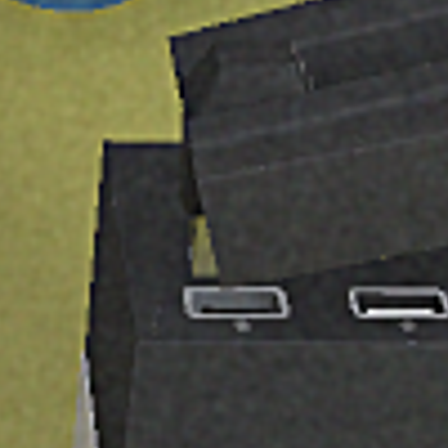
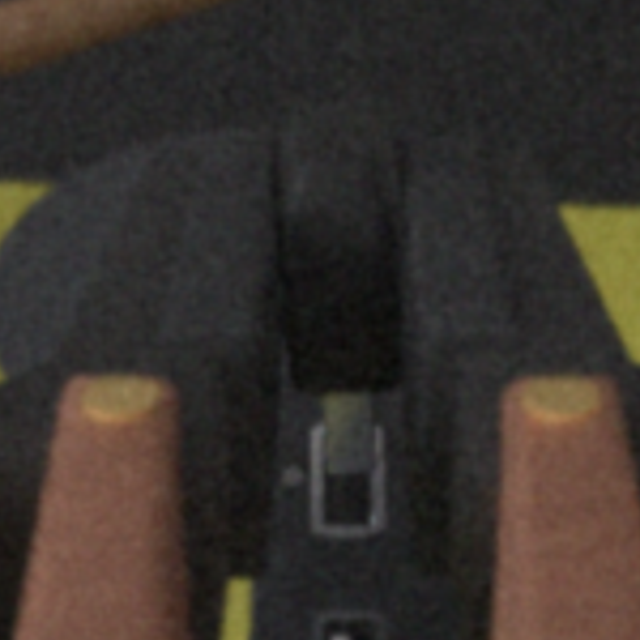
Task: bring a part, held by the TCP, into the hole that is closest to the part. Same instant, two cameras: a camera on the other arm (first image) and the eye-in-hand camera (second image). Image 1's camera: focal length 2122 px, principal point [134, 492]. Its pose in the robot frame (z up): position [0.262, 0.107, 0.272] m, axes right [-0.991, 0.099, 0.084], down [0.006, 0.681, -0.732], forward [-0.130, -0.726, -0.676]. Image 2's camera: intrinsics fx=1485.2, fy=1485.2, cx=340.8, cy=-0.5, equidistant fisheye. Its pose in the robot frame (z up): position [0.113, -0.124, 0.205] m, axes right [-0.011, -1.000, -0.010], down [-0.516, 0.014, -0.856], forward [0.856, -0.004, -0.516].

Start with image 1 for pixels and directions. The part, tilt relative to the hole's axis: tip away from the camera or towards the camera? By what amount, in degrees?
2.8° away
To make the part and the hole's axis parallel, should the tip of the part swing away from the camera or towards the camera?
towards
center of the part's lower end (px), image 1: [233, 265]
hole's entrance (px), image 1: [235, 302]
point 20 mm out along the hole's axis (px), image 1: [253, 183]
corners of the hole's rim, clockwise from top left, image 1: [189, 291], [277, 291], [282, 314], [193, 313]
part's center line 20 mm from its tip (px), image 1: [245, 147]
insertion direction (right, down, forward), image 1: [-0.08, 0.73, 0.68]
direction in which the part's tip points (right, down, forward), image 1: [-0.05, 0.70, 0.71]
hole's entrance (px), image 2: [347, 477]
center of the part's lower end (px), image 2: [352, 429]
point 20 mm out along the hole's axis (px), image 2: [345, 332]
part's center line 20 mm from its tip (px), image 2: [341, 269]
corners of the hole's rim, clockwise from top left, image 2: [321, 431], [371, 430], [374, 526], [321, 526]
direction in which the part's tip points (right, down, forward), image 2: [0.05, 0.88, 0.48]
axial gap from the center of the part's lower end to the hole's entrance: 6 mm
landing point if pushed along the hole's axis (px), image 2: [352, 469]
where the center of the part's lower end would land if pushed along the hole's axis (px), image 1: [228, 300]
